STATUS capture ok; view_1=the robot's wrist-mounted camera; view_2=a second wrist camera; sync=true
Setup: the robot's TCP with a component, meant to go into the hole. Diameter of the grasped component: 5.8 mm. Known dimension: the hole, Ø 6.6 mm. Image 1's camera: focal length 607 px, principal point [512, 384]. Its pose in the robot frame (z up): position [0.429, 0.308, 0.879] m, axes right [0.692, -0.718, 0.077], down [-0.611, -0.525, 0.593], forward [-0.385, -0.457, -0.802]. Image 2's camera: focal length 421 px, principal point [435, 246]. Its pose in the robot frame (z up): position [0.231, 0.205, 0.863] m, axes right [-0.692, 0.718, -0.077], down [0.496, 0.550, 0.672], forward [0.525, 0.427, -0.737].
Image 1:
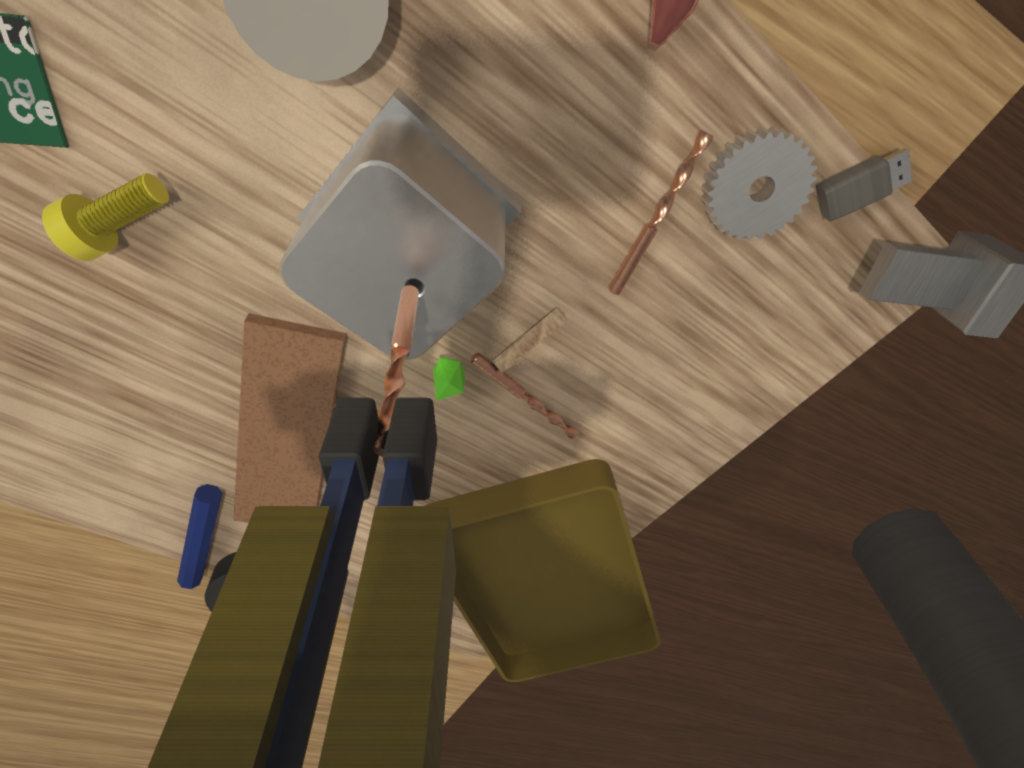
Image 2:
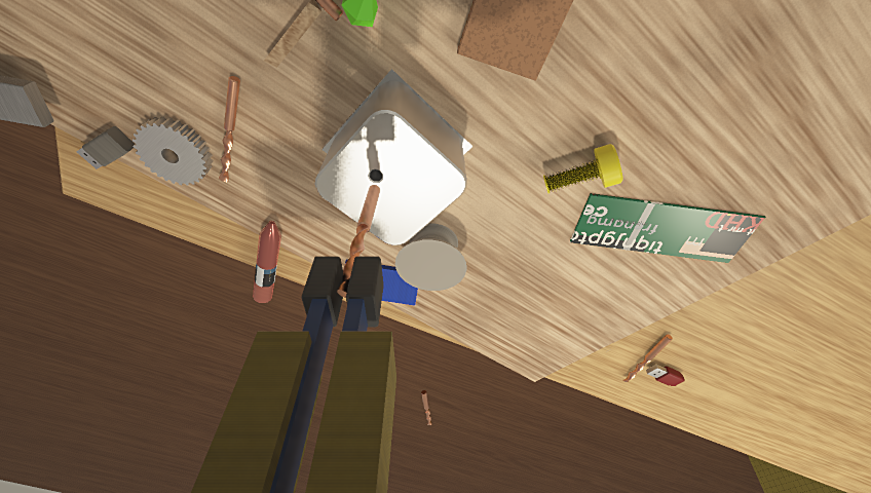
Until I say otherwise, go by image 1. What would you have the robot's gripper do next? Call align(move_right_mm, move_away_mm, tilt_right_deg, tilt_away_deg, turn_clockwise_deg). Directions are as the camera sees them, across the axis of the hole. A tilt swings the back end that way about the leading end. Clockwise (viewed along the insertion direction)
align(0.9, 2.9, -2, 1, 0)
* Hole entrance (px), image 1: [414, 288]
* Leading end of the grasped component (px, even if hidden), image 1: [410, 291]
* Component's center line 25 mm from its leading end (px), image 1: [402, 336]
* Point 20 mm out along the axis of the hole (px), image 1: [406, 321]
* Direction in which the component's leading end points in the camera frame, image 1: [-0.03, -0.65, 0.76]
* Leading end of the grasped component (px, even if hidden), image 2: [374, 189]
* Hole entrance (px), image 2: [375, 176]
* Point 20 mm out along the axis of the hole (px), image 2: [370, 197]
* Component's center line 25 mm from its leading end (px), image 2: [366, 217]
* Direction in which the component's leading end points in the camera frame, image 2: [0.03, -0.61, 0.79]
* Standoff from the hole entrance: 7 mm
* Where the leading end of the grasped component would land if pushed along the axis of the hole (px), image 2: [376, 181]
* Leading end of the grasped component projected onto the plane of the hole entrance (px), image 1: [413, 280]
